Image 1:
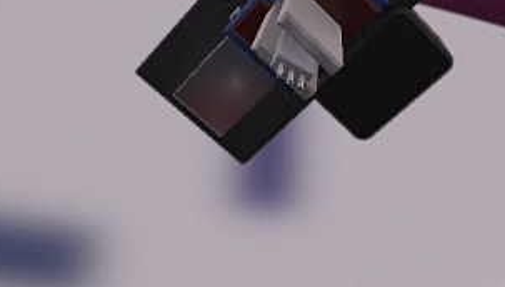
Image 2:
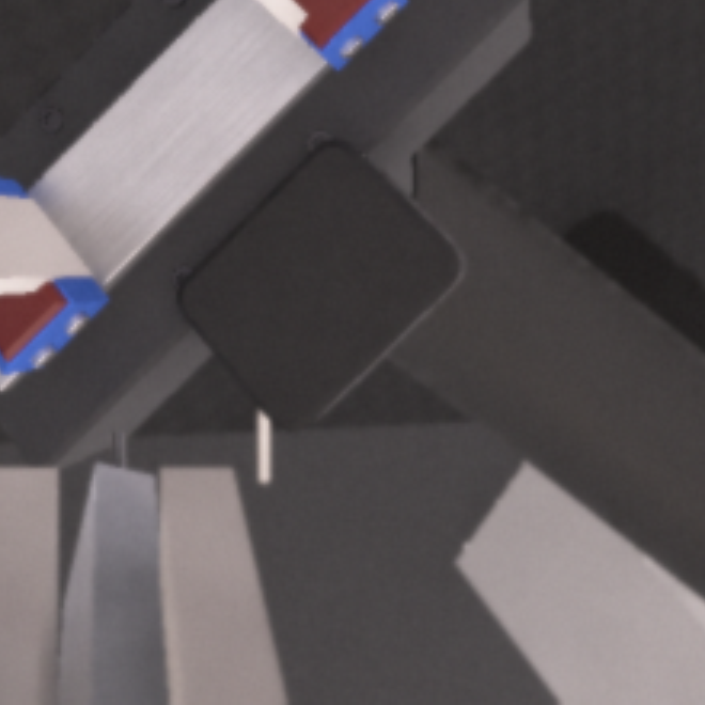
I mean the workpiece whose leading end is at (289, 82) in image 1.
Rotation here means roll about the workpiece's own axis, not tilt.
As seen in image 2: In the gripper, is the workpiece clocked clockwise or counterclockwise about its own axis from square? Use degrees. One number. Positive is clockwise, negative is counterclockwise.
13
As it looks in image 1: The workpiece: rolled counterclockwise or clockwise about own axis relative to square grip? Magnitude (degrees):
13 deg counterclockwise
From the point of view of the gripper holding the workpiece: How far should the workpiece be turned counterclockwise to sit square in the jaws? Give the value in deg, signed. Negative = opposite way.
13
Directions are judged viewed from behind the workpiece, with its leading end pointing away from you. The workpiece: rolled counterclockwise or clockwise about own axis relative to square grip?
clockwise
